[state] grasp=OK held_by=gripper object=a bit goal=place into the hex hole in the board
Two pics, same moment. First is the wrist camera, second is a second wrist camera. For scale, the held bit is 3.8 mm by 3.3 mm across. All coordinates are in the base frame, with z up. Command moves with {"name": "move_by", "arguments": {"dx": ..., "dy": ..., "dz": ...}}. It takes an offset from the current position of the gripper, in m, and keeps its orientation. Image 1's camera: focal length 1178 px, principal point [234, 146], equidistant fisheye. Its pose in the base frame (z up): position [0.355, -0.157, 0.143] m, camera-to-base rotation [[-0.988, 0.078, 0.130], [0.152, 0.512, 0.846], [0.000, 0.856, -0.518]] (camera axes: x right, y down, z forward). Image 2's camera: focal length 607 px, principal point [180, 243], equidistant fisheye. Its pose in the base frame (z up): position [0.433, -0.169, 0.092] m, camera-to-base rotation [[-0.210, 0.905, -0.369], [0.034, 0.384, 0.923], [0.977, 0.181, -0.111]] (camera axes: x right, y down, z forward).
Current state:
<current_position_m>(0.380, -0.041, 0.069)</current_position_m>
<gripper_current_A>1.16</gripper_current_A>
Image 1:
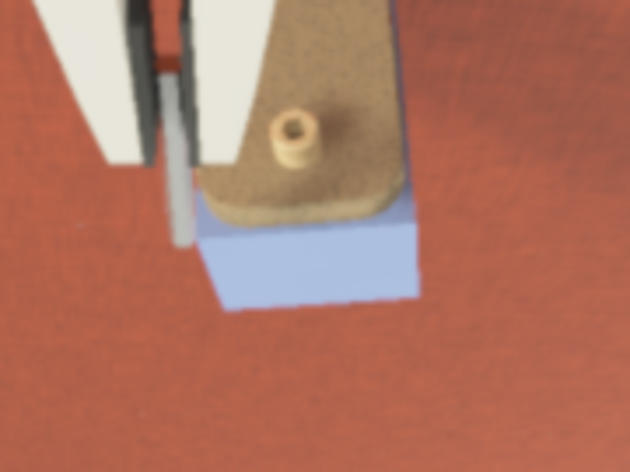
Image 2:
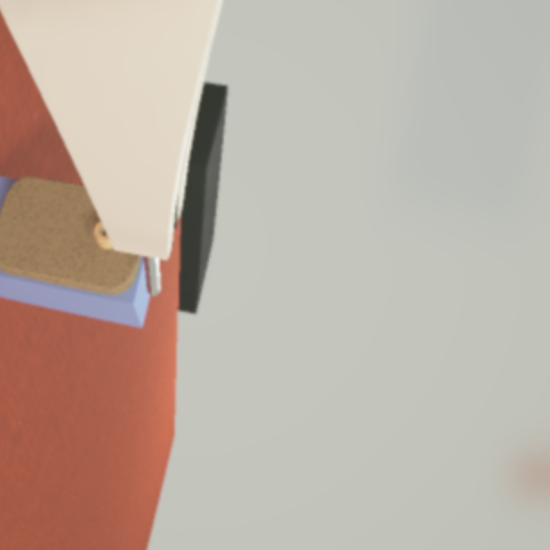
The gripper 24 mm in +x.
{"name": "move_by", "arguments": {"dx": 0.024, "dy": 0.000, "dz": 0.000}}

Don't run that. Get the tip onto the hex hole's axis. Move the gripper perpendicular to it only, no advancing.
{"name": "move_by", "arguments": {"dx": -0.016, "dy": 0.000, "dz": -0.018}}

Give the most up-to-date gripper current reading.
1.16 A
